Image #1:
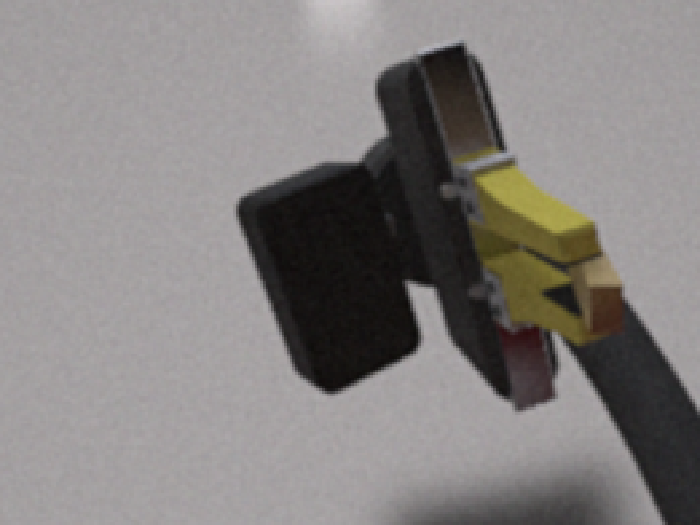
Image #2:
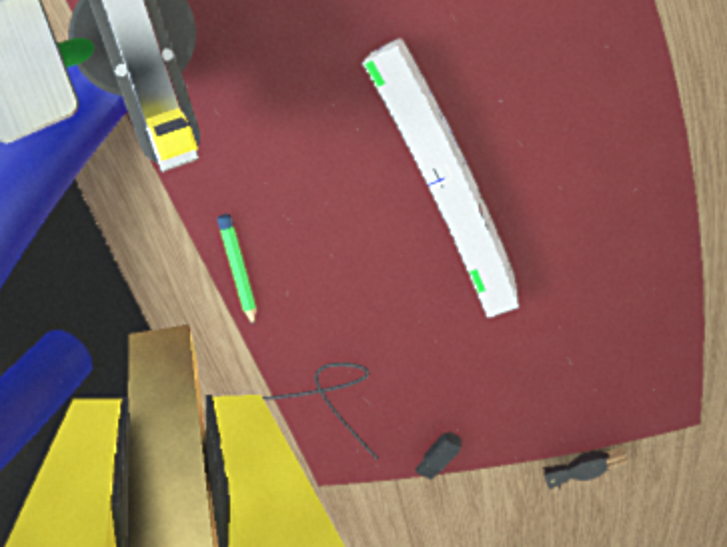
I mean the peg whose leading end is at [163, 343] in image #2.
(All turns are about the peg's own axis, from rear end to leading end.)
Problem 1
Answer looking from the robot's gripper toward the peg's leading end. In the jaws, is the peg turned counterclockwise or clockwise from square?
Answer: Counterclockwise
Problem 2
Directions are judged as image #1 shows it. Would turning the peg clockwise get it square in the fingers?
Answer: No
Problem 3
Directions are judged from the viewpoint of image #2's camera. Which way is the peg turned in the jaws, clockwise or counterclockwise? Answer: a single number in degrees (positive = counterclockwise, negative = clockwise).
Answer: 11
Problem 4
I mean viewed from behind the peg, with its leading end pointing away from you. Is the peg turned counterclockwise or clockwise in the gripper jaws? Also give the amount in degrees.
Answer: Counterclockwise, 11 degrees
